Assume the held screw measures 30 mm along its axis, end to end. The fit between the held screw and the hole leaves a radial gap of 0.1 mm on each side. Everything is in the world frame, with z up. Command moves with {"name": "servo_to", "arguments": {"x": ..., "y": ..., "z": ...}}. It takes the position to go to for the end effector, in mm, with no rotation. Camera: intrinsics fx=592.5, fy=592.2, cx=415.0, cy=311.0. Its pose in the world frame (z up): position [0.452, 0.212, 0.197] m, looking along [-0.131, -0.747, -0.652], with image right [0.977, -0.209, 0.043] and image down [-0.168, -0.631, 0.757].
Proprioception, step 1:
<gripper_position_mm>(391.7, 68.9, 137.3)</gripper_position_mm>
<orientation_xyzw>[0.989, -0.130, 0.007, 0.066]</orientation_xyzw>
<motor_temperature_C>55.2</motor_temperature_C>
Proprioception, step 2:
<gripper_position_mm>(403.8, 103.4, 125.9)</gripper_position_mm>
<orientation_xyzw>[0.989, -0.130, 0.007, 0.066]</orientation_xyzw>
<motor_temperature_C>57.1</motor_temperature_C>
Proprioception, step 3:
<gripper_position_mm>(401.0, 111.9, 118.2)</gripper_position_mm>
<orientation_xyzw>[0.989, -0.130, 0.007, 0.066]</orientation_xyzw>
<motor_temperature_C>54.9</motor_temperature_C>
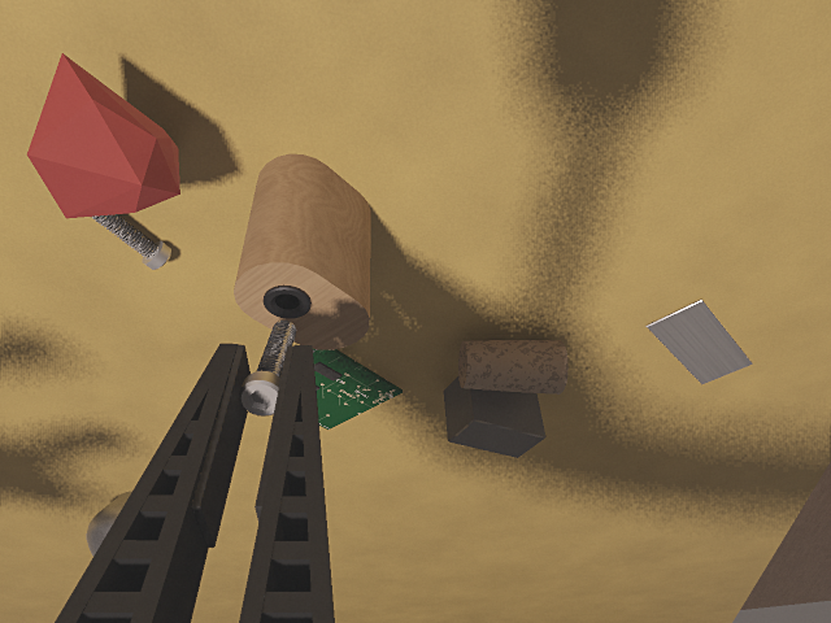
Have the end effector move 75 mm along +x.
{"name": "servo_to", "arguments": {"x": 476.0, "y": 111.9, "z": 118.2}}
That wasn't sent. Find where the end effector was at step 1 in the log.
(391.7, 68.9, 137.3)
